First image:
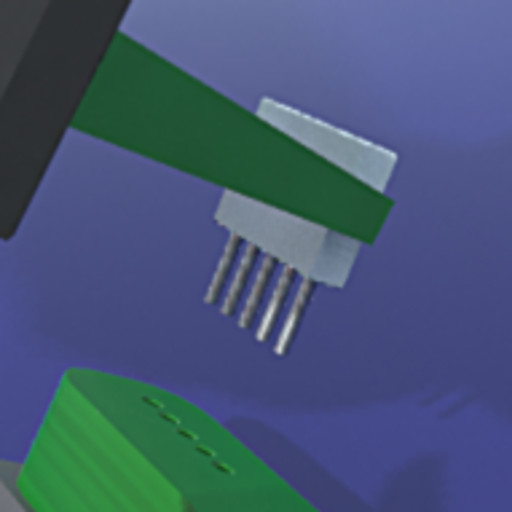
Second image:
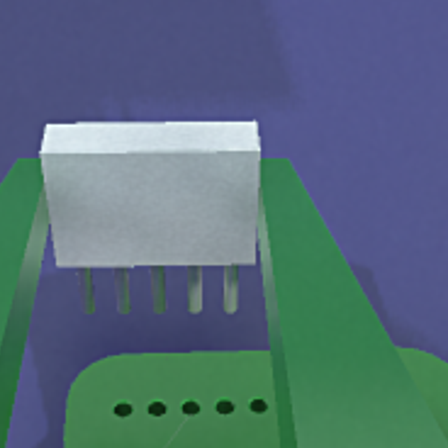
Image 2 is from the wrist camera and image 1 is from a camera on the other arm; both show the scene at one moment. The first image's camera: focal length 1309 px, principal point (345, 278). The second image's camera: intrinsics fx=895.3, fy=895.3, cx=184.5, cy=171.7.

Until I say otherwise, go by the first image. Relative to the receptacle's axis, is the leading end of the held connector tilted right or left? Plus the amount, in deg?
right, 2 degrees
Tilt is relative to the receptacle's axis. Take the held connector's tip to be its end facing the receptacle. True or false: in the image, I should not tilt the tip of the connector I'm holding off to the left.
False
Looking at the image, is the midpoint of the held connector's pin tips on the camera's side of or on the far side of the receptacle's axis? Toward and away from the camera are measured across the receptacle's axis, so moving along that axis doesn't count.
far side
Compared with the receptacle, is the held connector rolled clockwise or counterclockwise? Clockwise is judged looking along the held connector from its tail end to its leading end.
clockwise
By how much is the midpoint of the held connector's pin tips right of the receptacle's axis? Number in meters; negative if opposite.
0.0011
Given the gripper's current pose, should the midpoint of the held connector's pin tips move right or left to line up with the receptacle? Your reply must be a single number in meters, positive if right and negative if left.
-0.0011
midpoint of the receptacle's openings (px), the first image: (186, 433)
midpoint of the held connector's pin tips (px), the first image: (244, 326)
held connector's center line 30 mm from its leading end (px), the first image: (325, 129)
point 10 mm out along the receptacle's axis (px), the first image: (216, 368)
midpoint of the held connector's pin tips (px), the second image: (159, 308)
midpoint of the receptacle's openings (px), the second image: (190, 406)
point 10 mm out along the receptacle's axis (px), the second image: (191, 361)
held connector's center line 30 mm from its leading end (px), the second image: (151, 140)
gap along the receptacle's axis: 0.0158 m
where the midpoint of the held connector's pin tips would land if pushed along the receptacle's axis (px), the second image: (160, 381)
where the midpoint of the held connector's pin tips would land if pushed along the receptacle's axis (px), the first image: (198, 425)
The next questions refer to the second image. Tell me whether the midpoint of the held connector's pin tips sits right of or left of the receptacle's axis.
left
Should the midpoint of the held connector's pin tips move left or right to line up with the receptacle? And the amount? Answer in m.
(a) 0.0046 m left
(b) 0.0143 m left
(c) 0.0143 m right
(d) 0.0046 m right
d
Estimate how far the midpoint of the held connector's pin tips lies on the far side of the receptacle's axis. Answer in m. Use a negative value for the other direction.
0.0047
